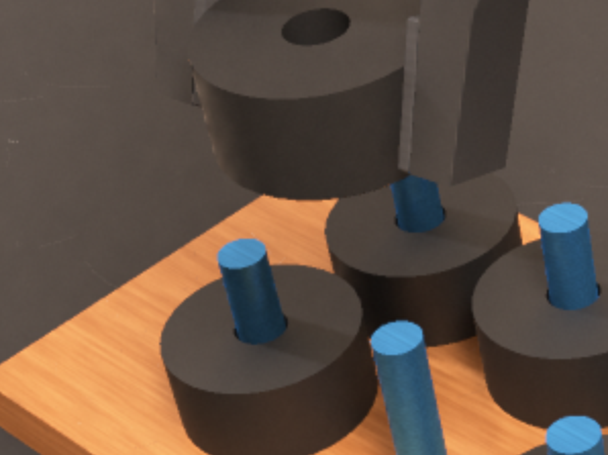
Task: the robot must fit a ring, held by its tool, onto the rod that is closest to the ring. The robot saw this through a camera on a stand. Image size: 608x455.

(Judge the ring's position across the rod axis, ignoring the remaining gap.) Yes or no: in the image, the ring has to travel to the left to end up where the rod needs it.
No
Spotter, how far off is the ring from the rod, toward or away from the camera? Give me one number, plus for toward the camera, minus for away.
+10.2 mm
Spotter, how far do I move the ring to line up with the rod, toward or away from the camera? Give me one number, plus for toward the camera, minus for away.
-10.2 mm
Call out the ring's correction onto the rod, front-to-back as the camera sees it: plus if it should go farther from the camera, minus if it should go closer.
+10.2 mm
